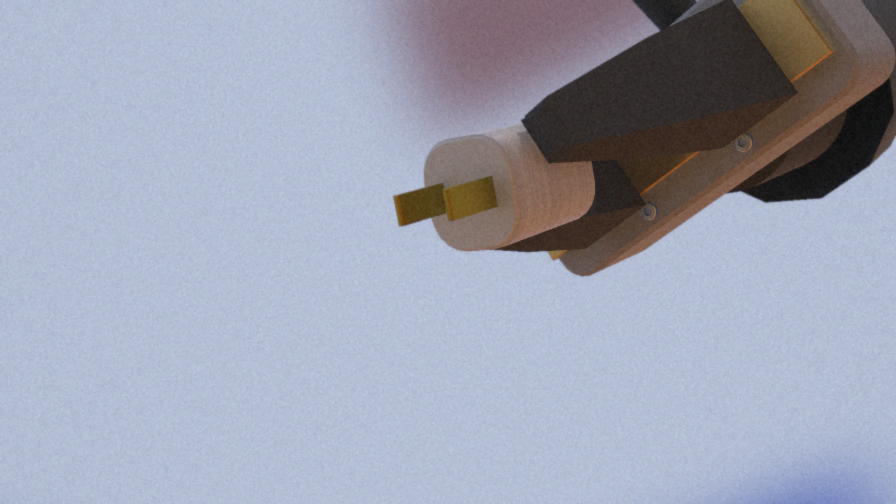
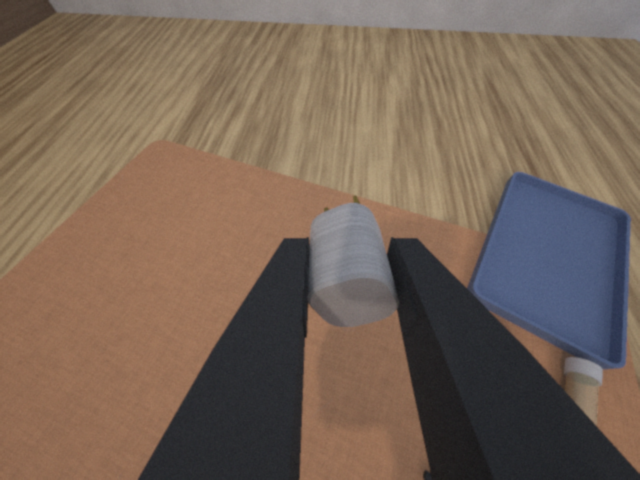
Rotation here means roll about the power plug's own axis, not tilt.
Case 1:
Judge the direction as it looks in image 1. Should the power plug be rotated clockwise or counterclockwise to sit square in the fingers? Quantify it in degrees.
27.1 degrees counterclockwise
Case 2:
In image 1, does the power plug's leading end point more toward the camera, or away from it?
toward
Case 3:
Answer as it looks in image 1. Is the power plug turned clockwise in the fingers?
yes
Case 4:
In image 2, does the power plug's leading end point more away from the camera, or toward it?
away
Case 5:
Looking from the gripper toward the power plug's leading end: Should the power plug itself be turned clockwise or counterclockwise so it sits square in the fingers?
clockwise
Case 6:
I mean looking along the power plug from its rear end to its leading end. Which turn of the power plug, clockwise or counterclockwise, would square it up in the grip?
clockwise
